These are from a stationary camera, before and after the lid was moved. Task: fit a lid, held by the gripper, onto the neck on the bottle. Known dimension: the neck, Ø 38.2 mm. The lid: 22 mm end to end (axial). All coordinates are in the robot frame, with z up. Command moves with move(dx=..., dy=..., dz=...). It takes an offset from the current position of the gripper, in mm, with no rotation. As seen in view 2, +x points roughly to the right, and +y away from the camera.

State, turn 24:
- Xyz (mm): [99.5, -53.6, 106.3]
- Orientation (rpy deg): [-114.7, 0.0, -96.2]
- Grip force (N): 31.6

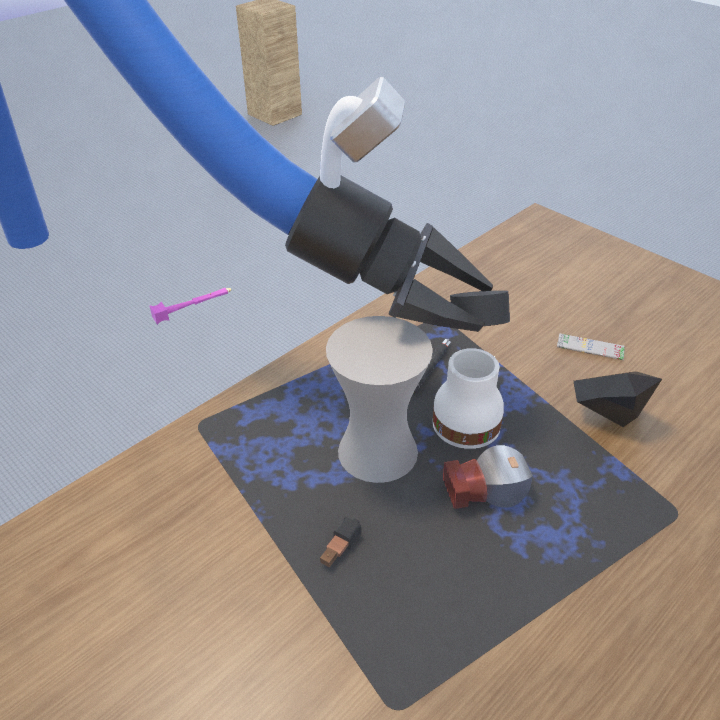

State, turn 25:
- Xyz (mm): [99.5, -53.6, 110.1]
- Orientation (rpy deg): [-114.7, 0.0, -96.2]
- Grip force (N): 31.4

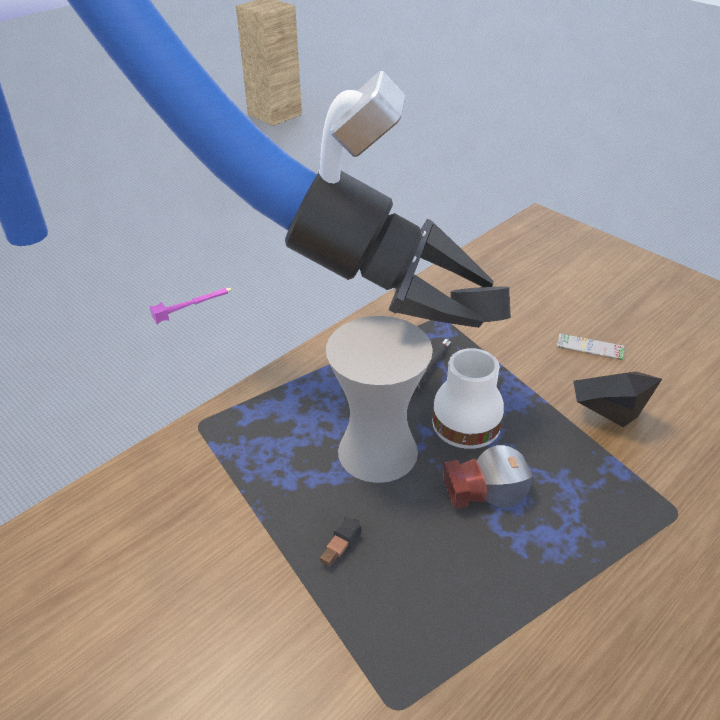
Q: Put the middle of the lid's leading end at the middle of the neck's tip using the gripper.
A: move(dx=-1.8, dy=-11.9, dz=-34.0)
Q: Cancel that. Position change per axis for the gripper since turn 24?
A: [0.0, 0.0, 3.8]
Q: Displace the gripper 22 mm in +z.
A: move(dx=0.0, dy=0.0, dz=22.0)
